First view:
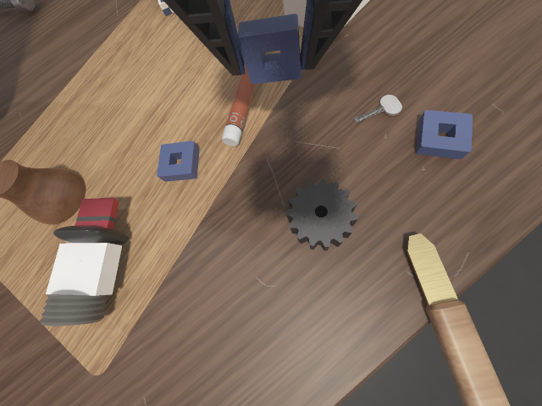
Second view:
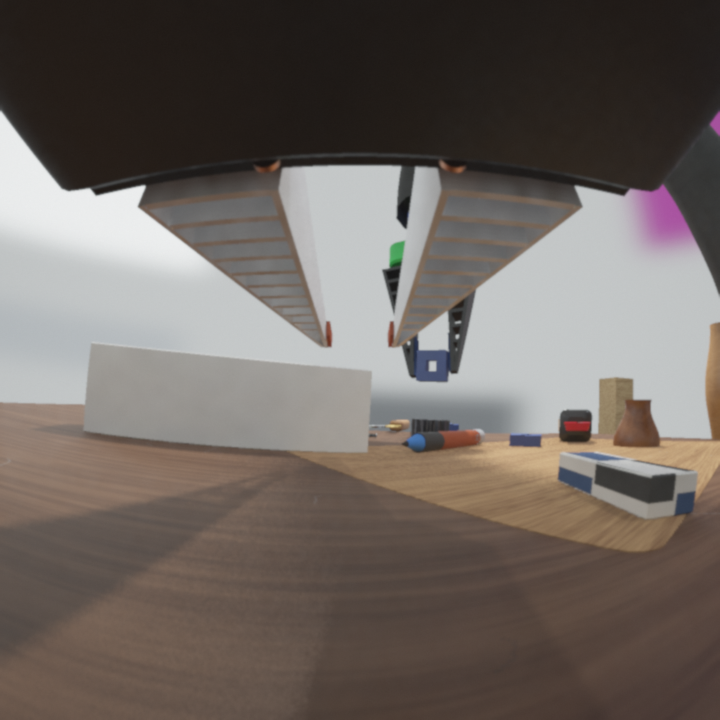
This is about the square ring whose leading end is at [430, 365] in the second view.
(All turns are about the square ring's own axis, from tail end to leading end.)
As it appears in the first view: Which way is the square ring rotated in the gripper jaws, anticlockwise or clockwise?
anticlockwise
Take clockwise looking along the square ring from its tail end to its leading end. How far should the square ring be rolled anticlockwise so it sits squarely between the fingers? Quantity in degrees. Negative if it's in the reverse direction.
-6.6
